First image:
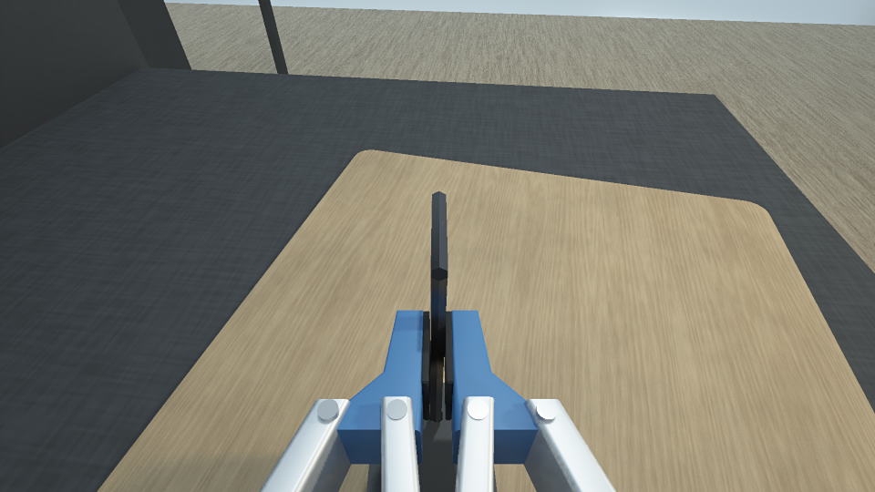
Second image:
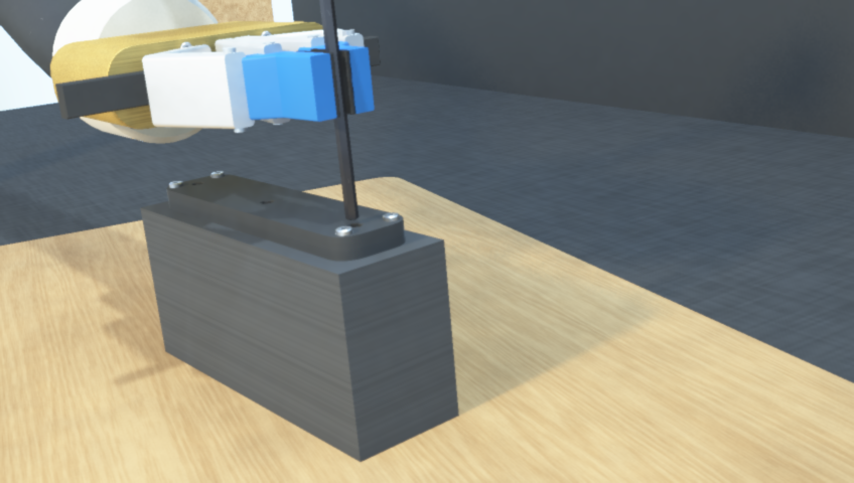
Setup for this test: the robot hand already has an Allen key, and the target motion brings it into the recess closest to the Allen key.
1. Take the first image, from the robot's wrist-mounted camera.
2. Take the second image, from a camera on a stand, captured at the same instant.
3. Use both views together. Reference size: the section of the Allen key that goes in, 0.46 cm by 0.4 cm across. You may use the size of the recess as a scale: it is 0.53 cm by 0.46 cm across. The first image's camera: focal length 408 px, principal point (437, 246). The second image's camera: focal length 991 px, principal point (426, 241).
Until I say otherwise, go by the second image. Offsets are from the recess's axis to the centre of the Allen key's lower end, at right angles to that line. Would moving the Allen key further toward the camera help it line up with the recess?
Yes
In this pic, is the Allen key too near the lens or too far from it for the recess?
Too far
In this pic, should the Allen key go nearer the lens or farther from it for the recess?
Nearer
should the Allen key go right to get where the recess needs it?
yes
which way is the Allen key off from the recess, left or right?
left
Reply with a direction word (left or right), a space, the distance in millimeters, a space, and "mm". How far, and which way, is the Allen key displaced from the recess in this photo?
left 0.7 mm
